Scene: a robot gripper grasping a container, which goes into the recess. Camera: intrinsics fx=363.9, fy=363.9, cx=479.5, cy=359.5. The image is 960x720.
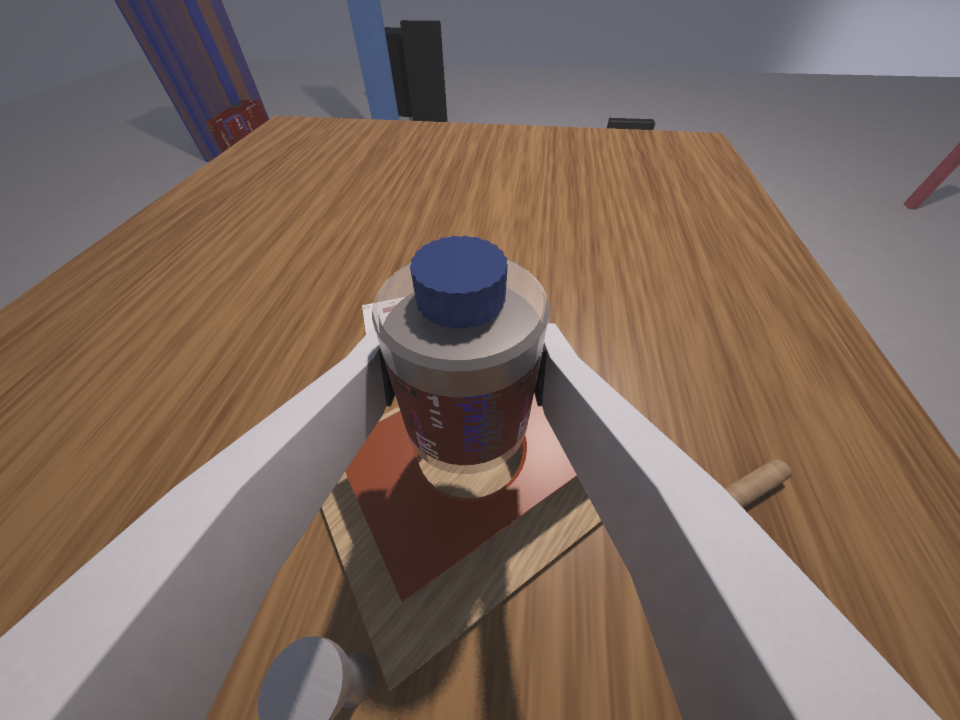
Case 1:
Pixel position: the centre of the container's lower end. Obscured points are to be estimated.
(467, 418)

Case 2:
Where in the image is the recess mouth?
(469, 443)

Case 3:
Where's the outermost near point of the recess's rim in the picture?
(474, 496)

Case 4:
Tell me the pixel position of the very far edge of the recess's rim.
(466, 399)

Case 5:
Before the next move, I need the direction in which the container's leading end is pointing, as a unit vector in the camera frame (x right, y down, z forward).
[0.00, 0.64, 0.77]

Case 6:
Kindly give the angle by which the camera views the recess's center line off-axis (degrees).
26

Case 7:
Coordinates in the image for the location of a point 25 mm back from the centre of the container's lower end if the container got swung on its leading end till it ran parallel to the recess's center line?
(464, 384)

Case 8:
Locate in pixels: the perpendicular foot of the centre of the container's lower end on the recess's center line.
(467, 406)

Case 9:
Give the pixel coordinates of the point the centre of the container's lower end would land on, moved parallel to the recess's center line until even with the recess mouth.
(469, 453)

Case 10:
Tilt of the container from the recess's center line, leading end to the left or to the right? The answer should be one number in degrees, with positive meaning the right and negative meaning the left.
-1

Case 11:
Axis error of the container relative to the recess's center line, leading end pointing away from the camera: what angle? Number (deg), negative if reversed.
-1

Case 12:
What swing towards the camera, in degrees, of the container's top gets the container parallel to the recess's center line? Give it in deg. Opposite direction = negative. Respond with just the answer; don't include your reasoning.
1

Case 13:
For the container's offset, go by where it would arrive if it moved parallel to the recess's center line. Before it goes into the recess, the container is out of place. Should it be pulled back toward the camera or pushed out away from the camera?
Pushed out

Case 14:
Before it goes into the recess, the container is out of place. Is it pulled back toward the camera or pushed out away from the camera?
Pulled back
